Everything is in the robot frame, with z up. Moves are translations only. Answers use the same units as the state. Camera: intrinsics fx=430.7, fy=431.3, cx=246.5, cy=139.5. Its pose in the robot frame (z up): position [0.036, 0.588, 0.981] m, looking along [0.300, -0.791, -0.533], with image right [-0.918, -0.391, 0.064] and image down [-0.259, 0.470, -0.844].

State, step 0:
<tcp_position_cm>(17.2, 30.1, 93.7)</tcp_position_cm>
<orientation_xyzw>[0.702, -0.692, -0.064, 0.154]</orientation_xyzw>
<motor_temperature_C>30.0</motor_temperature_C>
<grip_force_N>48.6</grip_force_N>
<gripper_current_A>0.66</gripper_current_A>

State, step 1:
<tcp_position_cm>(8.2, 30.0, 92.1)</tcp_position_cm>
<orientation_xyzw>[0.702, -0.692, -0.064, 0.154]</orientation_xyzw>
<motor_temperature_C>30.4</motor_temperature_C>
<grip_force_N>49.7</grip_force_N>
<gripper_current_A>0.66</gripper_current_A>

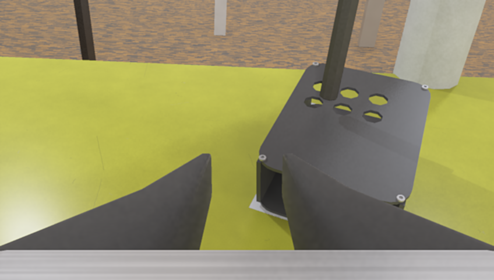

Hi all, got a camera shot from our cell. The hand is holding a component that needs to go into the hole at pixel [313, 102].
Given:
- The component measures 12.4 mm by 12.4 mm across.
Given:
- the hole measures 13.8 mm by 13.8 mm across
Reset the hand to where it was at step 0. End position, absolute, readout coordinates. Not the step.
(17.2, 30.1, 93.7)
